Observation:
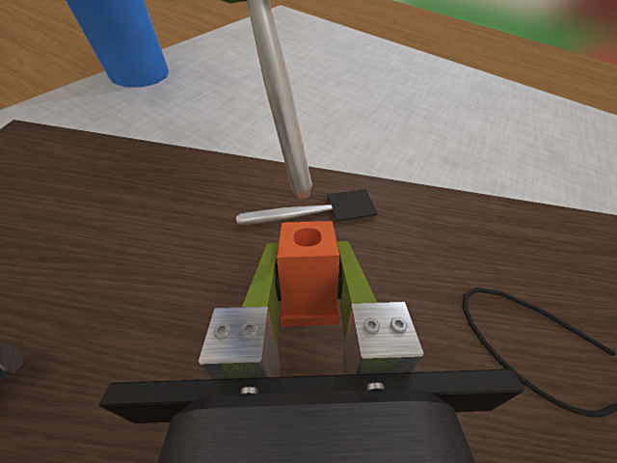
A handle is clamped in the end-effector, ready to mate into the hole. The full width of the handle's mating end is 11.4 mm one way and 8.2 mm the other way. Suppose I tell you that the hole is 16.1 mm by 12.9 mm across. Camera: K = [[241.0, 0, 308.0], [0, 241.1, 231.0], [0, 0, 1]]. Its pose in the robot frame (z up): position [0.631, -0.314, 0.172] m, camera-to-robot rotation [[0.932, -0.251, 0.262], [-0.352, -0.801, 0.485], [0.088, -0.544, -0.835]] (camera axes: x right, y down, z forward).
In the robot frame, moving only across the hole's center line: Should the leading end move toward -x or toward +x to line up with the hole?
+x
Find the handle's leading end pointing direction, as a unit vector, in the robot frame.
[0.12, -0.48, -0.87]
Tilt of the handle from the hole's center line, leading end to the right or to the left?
right
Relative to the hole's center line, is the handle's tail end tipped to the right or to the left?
left
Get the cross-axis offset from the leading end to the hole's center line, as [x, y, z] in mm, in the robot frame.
[1.1, 0.2, -0.2]
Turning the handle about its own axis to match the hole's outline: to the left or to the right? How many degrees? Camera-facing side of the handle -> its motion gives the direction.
2° right
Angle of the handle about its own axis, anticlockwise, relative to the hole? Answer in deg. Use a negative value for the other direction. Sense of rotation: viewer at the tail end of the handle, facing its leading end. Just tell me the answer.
-2
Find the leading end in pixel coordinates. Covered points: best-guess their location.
(303,195)
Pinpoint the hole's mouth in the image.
(307,236)
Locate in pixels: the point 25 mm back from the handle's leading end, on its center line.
(289,132)
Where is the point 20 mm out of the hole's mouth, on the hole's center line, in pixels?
(306,196)
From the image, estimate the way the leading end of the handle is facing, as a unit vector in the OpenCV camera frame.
[0.20, 0.83, 0.52]
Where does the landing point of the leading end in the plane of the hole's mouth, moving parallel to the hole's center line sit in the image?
(305,237)
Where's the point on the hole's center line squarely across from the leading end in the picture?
(306,194)
